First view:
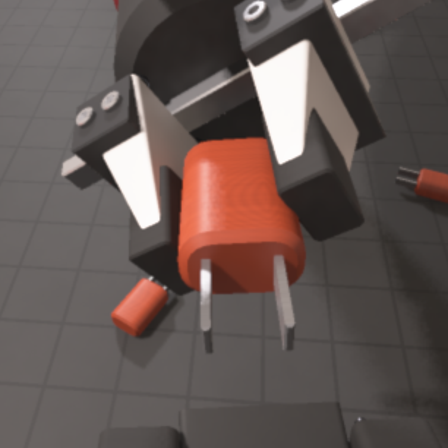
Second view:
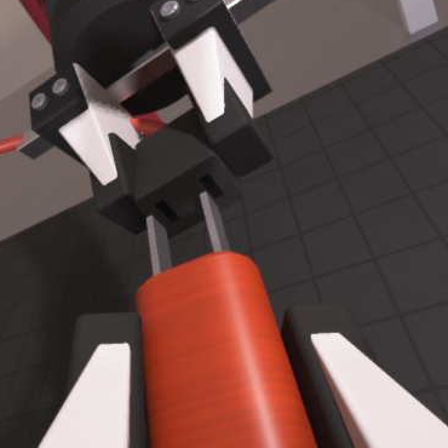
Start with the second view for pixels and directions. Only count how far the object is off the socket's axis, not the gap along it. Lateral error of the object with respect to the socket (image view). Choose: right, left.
Left
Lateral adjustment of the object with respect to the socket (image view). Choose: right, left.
Right
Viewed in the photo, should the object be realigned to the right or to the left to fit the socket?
Right
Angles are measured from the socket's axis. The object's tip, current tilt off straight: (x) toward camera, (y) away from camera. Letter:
x
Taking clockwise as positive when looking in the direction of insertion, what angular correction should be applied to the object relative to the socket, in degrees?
-5°
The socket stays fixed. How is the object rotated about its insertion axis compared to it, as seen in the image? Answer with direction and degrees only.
clockwise 5 degrees
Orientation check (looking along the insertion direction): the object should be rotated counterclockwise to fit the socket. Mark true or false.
True
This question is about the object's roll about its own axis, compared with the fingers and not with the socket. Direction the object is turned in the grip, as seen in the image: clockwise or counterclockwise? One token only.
counterclockwise
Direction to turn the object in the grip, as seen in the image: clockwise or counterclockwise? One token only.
clockwise
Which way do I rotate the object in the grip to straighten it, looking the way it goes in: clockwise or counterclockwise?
clockwise
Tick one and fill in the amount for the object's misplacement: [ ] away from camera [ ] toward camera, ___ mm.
Toward camera, 5.3 mm
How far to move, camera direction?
5.3 mm away from the camera.
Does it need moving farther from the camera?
Yes.
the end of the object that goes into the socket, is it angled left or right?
left
